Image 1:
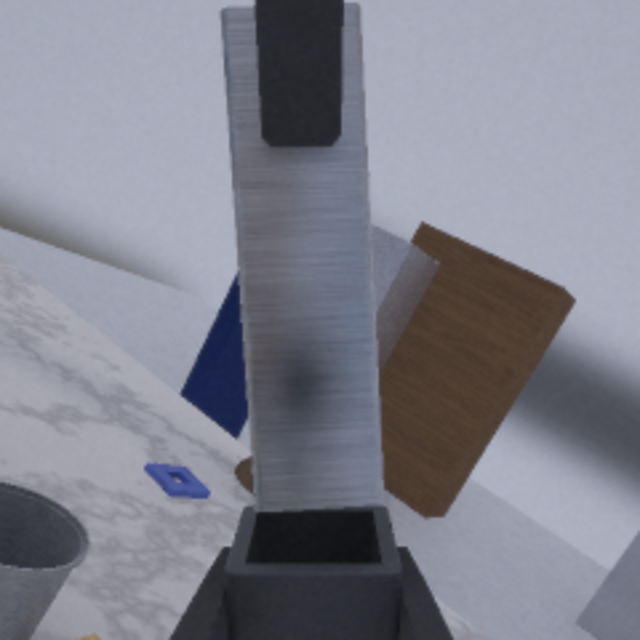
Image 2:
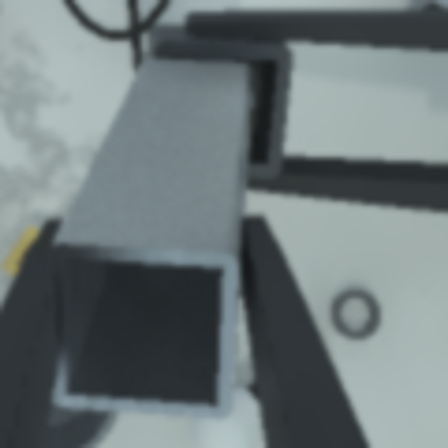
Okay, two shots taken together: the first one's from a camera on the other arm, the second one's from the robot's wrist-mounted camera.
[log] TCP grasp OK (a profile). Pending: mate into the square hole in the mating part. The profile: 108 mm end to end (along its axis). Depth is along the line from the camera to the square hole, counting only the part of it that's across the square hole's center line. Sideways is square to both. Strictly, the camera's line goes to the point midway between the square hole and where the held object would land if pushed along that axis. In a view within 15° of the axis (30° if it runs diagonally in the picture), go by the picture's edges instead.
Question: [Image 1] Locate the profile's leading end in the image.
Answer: (318, 496)
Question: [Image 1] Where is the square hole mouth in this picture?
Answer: (314, 534)
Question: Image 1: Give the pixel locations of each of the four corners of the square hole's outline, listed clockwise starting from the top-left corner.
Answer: (257, 510), (372, 510), (382, 563), (244, 563)
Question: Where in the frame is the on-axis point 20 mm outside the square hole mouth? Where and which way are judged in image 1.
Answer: (314, 456)
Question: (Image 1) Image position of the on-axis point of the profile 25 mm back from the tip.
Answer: (312, 397)
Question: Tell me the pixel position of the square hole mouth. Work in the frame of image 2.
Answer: (219, 111)
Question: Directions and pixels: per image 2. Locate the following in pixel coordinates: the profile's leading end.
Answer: (194, 114)
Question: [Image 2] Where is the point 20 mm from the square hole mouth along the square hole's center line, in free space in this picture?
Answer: (231, 133)
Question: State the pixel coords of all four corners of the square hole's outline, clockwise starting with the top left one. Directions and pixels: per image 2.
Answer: (169, 55), (278, 60), (268, 165), (161, 161)
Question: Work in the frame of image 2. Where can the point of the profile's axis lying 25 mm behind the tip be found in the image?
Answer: (186, 147)
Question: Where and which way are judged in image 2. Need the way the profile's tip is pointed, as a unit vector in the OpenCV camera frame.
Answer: [0.09, -0.28, 0.95]
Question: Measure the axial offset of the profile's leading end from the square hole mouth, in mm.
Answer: 6.7
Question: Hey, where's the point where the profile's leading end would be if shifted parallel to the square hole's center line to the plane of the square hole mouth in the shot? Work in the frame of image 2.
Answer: (192, 107)
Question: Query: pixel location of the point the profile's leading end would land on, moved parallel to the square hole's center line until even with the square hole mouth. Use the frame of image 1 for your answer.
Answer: (318, 521)
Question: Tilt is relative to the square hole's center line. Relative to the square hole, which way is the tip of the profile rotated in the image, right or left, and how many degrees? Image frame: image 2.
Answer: Right, 11 degrees
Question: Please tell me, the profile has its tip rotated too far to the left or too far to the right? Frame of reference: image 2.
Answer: Too far to the right.
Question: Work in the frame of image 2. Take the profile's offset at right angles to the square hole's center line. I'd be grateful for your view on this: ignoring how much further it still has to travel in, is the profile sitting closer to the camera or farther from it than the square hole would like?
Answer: closer
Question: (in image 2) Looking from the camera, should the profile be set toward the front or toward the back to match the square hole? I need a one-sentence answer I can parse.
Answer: It should be set toward the back.
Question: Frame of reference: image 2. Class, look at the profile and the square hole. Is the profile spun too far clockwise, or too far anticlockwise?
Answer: anticlockwise
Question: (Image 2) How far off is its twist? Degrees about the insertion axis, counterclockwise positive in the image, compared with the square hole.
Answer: +3
